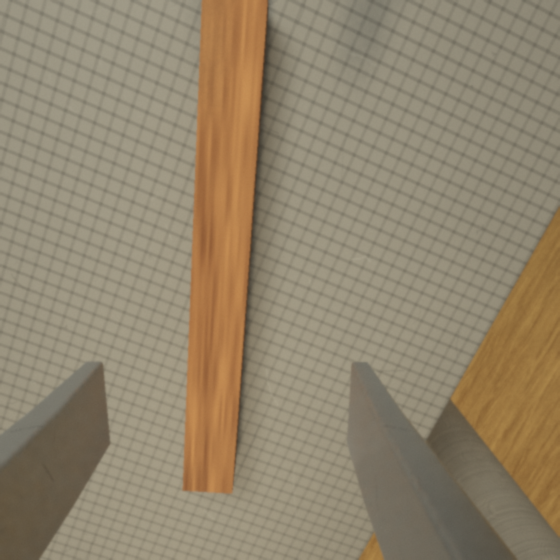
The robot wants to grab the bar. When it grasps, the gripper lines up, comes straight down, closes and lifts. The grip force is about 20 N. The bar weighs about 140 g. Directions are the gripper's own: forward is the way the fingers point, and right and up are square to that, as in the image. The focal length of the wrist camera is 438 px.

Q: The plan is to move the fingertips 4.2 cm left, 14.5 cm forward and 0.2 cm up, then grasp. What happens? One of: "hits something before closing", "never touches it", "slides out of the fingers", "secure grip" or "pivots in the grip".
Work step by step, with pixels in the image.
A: Open fingertips: (123, 269) and (232, 269)
Their height above the table: 0.9 cm
Way in: a finger hits the bar at (230, 256).
Answer: hits something before closing

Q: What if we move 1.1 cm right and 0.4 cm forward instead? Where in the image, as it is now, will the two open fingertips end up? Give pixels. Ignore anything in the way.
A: (156, 396) and (388, 396)

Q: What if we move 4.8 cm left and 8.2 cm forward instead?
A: (63, 306) and (206, 306)

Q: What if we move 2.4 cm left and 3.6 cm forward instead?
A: (73, 348) and (260, 348)

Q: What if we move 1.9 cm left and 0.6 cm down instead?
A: (33, 425) and (274, 424)

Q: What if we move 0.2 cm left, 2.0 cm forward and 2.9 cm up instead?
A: (118, 275) and (336, 276)

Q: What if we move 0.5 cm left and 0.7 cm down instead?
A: (88, 428) and (328, 427)

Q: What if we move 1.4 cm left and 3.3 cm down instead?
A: (63, 513) and (290, 512)
